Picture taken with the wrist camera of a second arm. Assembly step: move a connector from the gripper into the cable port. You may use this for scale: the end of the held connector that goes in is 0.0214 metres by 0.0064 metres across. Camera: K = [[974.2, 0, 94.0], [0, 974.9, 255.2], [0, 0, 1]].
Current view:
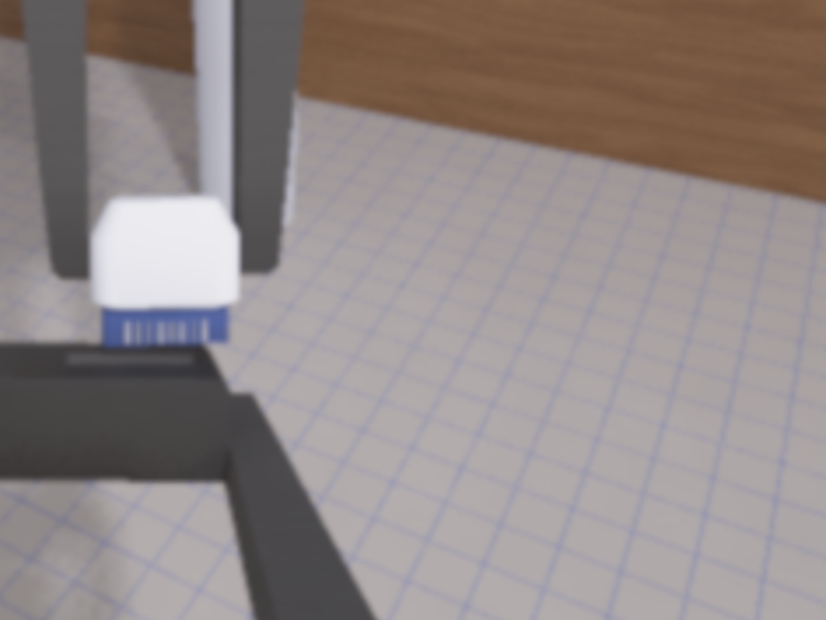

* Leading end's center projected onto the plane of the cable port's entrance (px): [164, 352]
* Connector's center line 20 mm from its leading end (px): [163, 223]
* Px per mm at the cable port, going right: 6.1
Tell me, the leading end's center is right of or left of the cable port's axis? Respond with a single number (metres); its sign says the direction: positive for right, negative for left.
0.0054
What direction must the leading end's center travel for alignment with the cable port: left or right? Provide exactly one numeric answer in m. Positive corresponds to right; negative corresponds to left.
-0.0054
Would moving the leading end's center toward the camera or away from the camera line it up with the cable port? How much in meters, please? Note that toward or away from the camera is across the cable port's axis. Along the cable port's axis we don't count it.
Unclear from this view: probably between 0.0090 m toward and 0.0010 m away. I'd look again from closer, or from another side.
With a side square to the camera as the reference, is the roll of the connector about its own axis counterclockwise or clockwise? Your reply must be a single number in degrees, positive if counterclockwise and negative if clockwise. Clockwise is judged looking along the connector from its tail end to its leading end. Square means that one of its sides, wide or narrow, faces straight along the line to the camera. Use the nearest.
5
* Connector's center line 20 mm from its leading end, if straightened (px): [166, 223]
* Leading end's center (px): [164, 340]
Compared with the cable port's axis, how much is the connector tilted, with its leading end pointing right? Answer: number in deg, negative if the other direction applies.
2
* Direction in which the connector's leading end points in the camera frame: [0.02, 0.99, 0.16]
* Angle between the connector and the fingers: 0°
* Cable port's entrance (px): [131, 359]
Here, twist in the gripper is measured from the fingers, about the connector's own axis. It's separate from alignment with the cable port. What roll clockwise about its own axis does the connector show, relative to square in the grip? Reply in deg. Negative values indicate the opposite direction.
1
